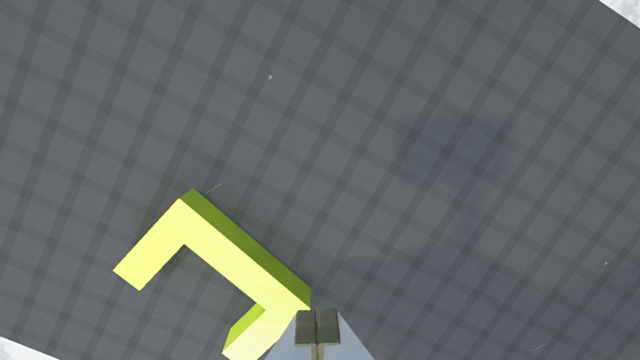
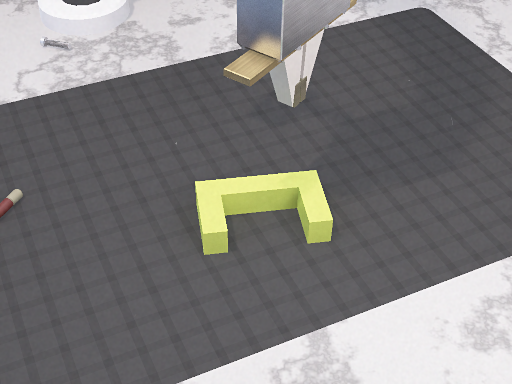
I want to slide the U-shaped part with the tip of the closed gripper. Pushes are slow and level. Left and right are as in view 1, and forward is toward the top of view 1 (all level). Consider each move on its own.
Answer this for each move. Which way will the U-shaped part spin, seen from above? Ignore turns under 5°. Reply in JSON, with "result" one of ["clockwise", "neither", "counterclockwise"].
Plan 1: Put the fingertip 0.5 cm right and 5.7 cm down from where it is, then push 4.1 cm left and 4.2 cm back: {"result": "clockwise"}
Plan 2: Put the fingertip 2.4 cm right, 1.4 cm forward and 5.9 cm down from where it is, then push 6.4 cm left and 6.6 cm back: {"result": "clockwise"}
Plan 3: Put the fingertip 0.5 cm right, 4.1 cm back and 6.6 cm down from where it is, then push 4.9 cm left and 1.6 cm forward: {"result": "clockwise"}
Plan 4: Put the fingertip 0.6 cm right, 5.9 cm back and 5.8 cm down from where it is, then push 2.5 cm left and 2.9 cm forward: {"result": "neither"}
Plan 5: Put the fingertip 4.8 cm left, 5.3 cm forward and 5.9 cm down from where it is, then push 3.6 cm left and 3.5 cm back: {"result": "counterclockwise"}
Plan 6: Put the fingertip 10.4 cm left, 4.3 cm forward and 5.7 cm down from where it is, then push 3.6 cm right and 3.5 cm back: {"result": "neither"}
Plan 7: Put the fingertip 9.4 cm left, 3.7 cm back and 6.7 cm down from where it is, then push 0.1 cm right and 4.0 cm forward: {"result": "clockwise"}
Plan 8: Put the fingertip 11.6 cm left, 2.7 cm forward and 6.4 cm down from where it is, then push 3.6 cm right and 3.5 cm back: {"result": "counterclockwise"}
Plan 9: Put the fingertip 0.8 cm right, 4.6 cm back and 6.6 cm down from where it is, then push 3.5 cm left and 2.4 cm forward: {"result": "neither"}
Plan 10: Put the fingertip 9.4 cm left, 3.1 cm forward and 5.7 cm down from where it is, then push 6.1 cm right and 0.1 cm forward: {"result": "clockwise"}
